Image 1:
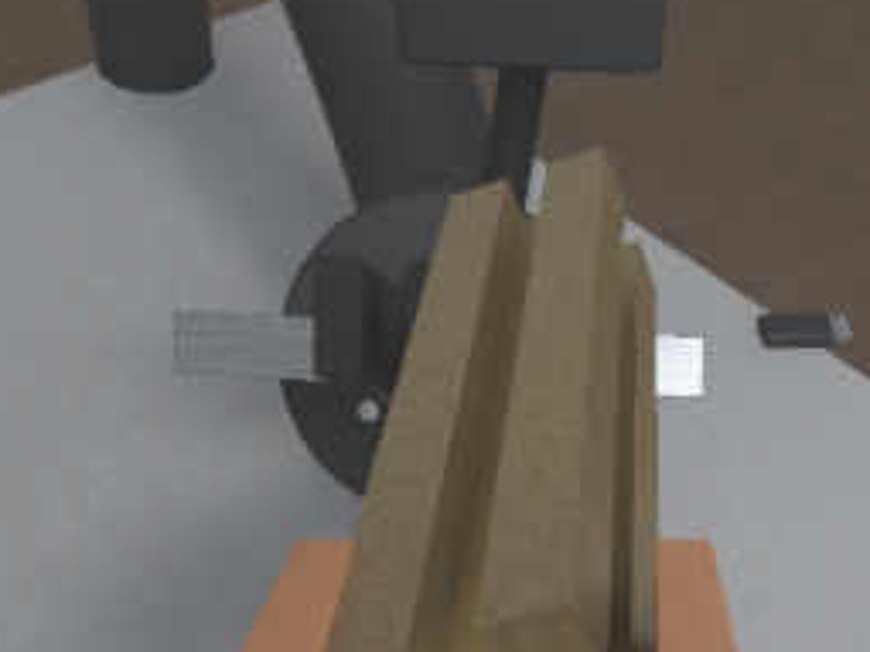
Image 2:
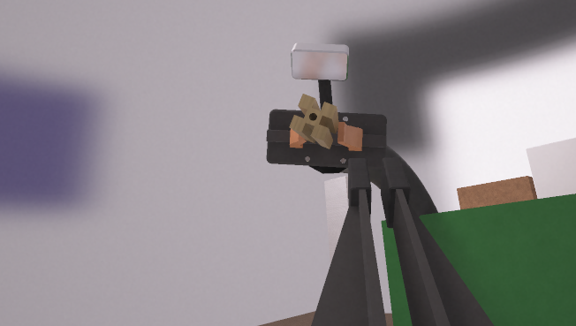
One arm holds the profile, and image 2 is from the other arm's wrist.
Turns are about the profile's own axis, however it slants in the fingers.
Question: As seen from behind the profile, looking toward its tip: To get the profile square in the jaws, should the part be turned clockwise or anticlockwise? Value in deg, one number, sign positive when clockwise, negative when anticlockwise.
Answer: 18
